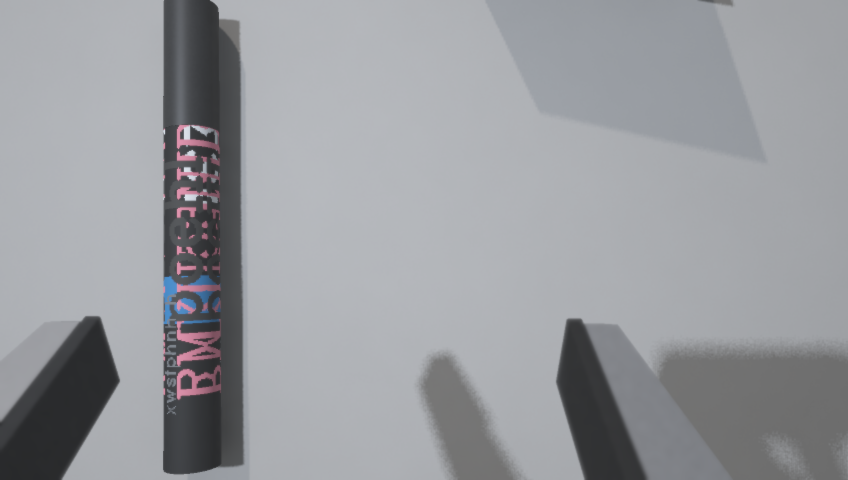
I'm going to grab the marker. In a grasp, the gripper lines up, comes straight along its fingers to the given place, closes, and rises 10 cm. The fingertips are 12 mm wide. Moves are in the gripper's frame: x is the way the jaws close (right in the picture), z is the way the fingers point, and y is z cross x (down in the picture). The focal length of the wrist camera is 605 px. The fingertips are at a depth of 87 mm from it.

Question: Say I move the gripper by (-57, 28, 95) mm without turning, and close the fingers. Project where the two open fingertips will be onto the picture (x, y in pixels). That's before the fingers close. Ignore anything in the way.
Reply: (78, 212) and (294, 214)

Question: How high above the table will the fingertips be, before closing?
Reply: 11 mm

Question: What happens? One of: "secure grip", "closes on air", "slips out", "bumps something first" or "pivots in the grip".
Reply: secure grip
